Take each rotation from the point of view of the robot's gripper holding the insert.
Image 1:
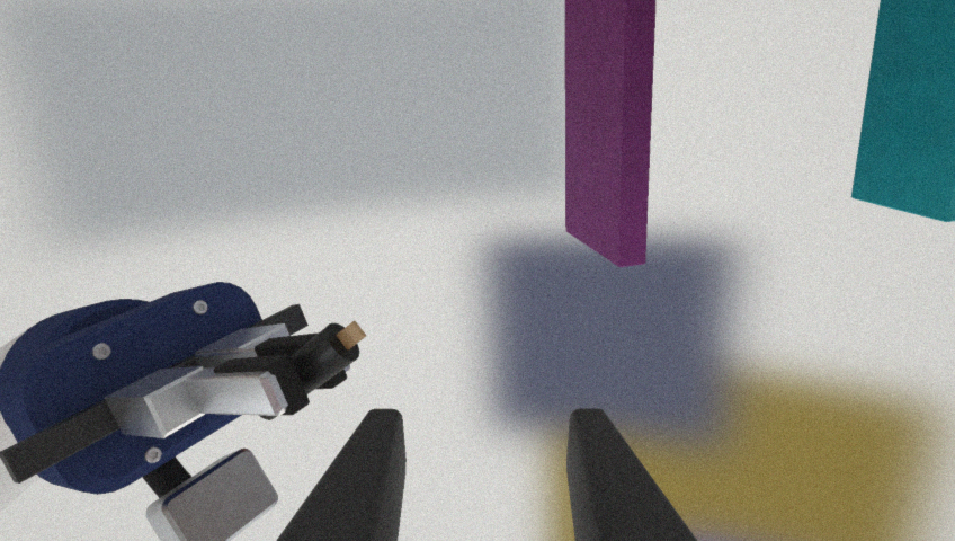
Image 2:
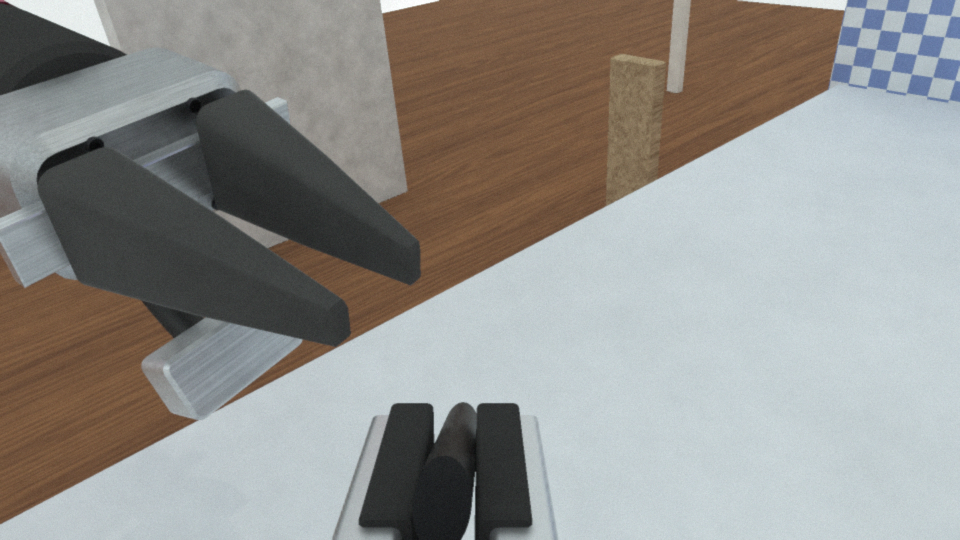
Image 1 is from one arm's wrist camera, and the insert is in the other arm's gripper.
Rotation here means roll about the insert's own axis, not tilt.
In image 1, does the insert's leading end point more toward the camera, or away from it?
Toward
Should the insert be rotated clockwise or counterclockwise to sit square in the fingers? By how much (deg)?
Counterclockwise, 5 degrees
